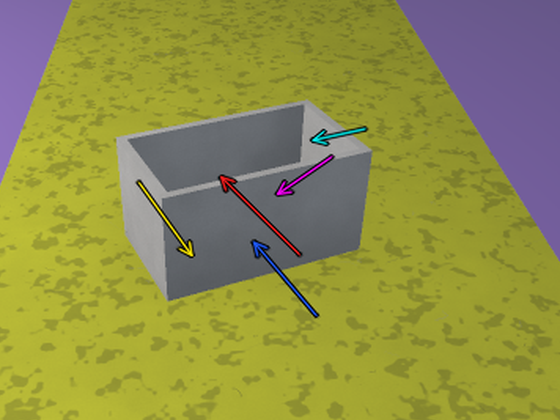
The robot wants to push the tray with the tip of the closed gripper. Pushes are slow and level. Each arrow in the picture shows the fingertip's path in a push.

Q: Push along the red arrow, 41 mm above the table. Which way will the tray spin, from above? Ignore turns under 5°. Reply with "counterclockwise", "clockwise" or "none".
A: clockwise
